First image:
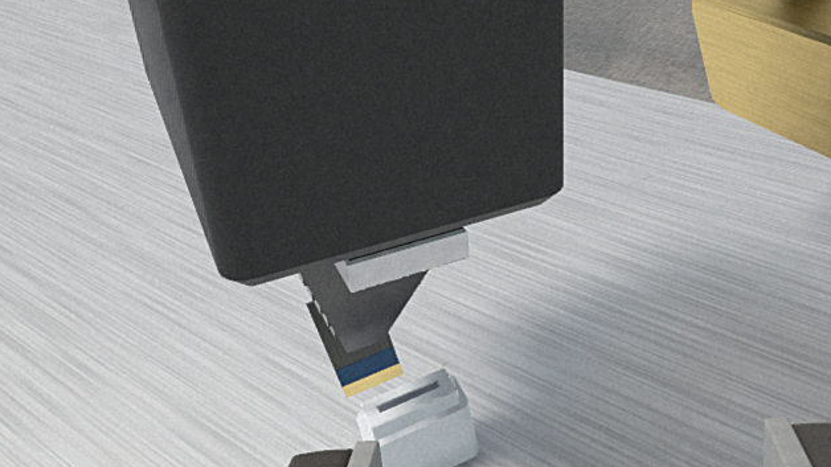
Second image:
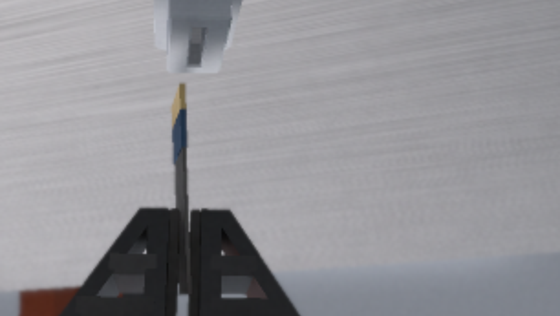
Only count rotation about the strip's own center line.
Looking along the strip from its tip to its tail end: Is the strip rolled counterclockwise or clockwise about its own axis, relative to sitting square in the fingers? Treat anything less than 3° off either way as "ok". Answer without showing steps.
Counterclockwise
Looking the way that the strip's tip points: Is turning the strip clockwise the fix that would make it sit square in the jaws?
No
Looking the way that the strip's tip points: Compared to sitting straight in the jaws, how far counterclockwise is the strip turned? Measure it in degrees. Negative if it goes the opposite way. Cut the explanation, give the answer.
-6
